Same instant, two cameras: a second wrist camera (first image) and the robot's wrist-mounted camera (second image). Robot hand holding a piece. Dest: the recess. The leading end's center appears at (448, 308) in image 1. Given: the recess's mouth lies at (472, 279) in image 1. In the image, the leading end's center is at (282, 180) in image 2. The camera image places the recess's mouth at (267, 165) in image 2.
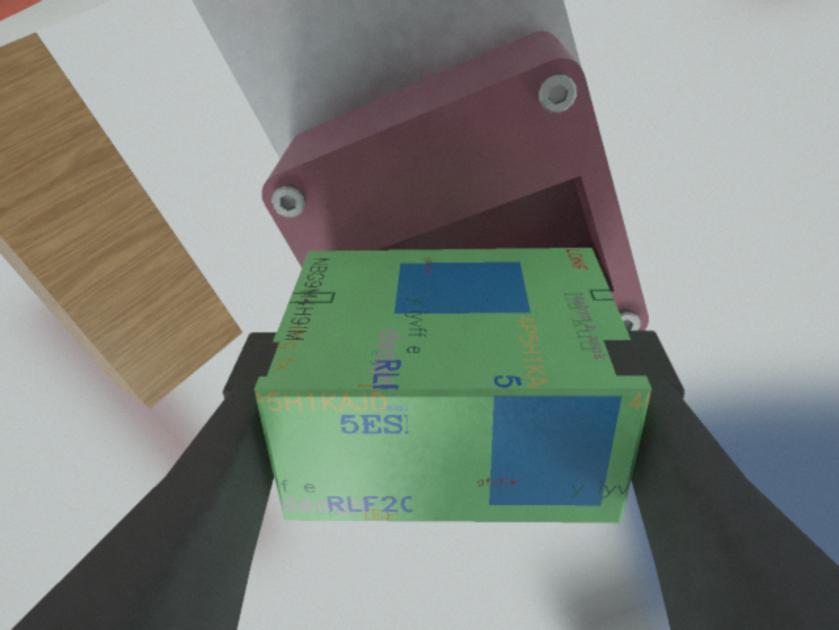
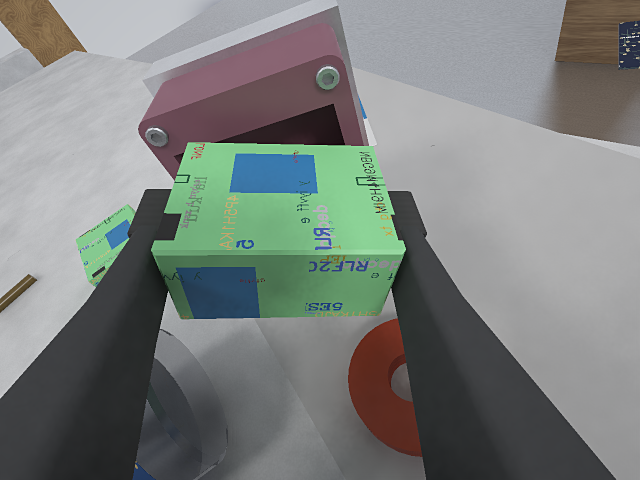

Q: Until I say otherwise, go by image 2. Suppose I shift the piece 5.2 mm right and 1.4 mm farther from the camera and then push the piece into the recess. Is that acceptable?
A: No. That move goes the wrong way. Roll the piece 21 deg counterclockwise, as seen from its tail end. Move the piece 5.2 mm left and 1.4 mm farther from the camera. Then push it straight in.
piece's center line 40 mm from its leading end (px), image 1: (450, 451)
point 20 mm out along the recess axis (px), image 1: (476, 332)
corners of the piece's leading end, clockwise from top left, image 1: (313, 252), (586, 249), (572, 358), (328, 359)
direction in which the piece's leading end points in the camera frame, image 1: [0.03, -0.55, 0.83]
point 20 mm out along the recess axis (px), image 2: (265, 204)
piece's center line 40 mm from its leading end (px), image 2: (282, 280)
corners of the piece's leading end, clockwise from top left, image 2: (191, 143), (369, 146), (356, 210), (206, 209)
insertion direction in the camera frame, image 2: [-0.05, -0.73, 0.68]
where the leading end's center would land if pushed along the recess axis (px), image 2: (282, 163)
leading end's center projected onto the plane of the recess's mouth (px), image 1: (448, 284)

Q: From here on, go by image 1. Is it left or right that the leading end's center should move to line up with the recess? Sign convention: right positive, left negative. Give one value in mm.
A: 5.3

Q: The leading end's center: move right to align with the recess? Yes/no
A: yes
